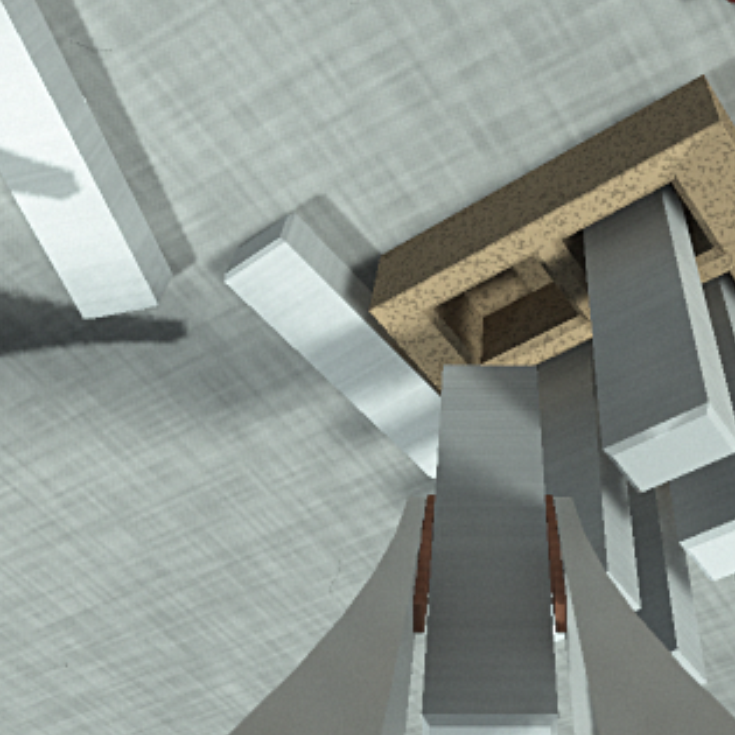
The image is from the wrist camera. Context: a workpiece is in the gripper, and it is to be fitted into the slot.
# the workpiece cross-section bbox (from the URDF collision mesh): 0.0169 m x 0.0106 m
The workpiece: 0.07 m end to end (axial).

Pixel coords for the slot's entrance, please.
[505, 316]

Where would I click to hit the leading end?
[489, 384]

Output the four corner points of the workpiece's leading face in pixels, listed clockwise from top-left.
[448, 366], [531, 366], [530, 402], [449, 402]

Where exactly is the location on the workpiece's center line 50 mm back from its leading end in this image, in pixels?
[489, 611]

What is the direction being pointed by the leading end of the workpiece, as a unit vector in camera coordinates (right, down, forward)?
[0.00, -0.52, 0.85]

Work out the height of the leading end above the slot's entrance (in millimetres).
16 mm

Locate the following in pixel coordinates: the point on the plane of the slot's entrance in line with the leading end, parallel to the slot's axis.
[492, 331]

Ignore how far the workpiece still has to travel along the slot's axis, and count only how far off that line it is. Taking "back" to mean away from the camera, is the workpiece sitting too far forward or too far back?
too far back

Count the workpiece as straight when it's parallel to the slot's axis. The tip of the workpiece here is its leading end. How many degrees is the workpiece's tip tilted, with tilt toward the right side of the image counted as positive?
-2°

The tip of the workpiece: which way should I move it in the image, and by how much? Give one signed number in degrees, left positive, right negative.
-2°

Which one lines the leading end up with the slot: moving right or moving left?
right

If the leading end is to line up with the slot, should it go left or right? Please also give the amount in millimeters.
right, 3 mm

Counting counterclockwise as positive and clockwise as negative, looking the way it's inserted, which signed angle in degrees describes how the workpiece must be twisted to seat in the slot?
34°

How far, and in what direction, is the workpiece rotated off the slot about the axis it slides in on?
34 degrees clockwise
